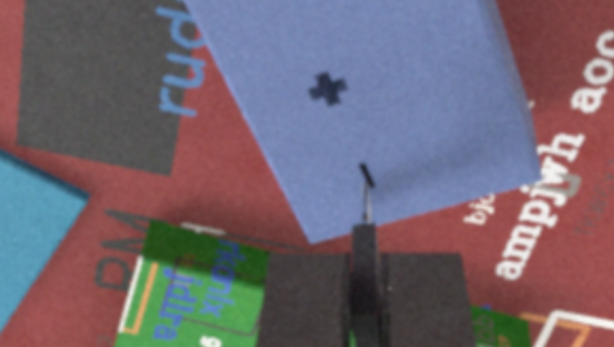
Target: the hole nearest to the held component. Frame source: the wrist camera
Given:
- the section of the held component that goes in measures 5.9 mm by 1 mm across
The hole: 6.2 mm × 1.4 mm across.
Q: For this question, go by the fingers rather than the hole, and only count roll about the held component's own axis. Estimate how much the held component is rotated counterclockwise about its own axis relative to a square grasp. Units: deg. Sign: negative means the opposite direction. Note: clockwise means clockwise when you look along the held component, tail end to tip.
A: 5
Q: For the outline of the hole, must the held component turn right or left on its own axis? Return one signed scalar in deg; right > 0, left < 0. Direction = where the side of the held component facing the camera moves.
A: -15
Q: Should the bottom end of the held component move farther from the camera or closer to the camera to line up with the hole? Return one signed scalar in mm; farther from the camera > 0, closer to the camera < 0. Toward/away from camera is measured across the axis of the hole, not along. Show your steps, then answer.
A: Tip at [366, 194], hole at [367, 175]
Gap along the axis ≈ 0.3 mm
Pushed straight in, it lands at [366, 193]
Its miss has a component of 18.2 px farther from the camera
Scale that way ≈ 4.24 px/mm
Offset = 18.2 / 4.24 = 4.3 mm
So: -4.3
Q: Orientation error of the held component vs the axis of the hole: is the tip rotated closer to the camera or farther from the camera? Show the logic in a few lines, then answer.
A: If it were straight, the held component would be seen about 38° from end-on
It's seen about 36° from end-on
Its tail end leans 38 - 36 = 2° closer to the camera, so its tip points farther from the camera
So: Farther
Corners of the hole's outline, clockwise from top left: [357, 163], [364, 161], [376, 187], [369, 189]
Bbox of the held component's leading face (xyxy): [362, 181, 370, 207]
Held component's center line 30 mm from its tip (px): [365, 300]
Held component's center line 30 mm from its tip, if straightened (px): [363, 306]
